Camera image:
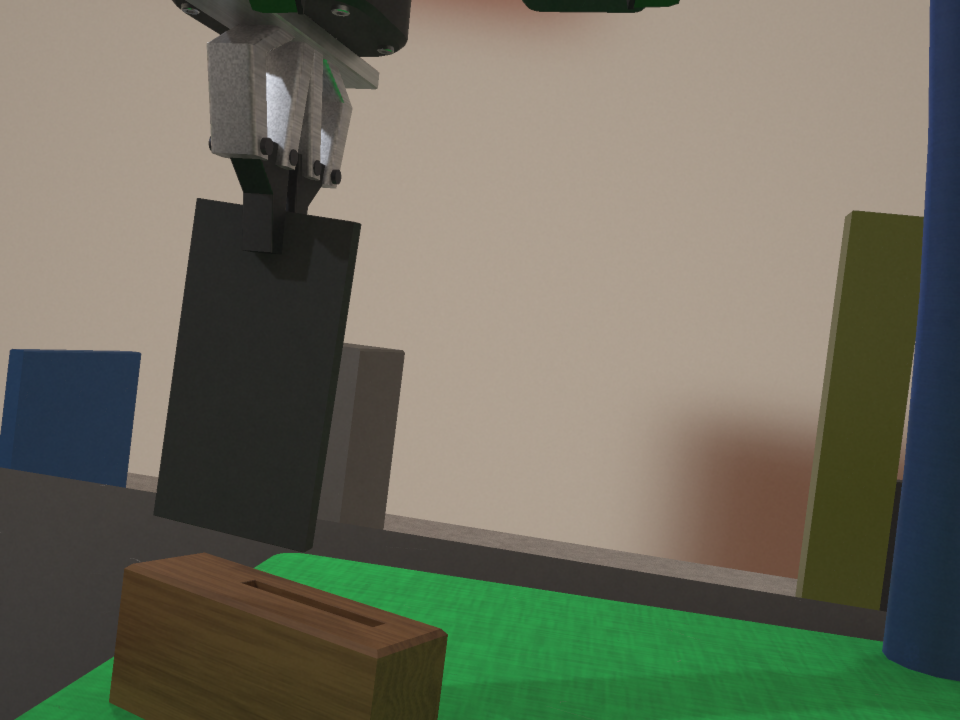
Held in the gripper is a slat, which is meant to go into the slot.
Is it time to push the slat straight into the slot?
No. Tilt the slat's upper end 4° to the far side, pivoting on its bottom. Turn it 18° clockwise, as seen from its upper end. Shift the slat 24.7 mm right and 14.6 mm to the near side. Then guide it straight in.
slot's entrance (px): (310, 602)
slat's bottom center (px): (231, 531)
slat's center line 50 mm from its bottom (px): (255, 364)
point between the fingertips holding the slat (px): (272, 254)
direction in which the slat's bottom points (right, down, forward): [-0.16, 0.98, 0.08]
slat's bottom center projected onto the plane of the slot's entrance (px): (225, 581)
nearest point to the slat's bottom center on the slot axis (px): (317, 550)
